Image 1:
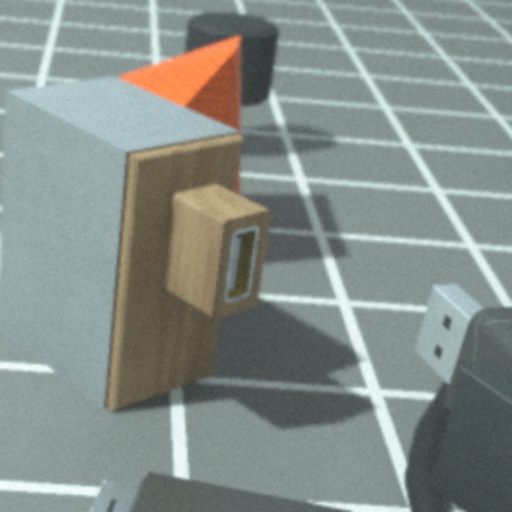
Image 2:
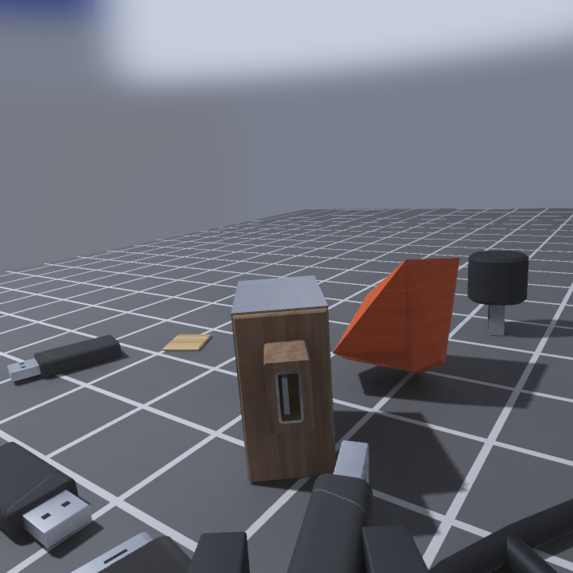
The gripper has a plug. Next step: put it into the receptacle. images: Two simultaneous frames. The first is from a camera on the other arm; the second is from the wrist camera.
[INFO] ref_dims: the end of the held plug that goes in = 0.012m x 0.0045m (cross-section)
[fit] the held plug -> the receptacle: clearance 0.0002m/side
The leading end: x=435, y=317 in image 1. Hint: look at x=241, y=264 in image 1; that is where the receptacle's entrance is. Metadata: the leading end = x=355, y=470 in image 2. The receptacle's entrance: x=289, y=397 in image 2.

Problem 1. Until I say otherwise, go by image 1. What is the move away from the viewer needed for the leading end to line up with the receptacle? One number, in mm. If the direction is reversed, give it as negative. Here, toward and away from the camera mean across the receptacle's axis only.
-7.2
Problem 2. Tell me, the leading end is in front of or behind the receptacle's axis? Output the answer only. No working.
behind
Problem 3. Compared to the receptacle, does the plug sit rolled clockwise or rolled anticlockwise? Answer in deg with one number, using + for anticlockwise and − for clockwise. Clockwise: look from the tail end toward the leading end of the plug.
-1
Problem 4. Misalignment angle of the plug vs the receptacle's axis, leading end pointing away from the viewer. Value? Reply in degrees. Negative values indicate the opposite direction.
+14
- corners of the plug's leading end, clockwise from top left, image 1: x=432, y=284, x=456, y=283, x=437, y=348, x=413, y=350
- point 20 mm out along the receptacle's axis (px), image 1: x=326, y=311
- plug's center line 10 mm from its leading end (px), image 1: x=470, y=351
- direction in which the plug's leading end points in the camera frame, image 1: [-0.35, -0.49, 0.80]
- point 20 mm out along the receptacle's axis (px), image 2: x=294, y=444
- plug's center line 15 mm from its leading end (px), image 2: x=341, y=539
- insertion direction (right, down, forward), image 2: [-0.04, -0.24, 0.97]
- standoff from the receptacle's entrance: 33.7 mm
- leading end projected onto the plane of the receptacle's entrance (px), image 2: x=330, y=384
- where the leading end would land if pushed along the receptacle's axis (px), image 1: x=284, y=239
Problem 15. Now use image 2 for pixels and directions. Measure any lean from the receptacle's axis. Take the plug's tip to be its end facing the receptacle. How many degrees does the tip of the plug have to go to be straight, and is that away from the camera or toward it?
2°, away from the camera
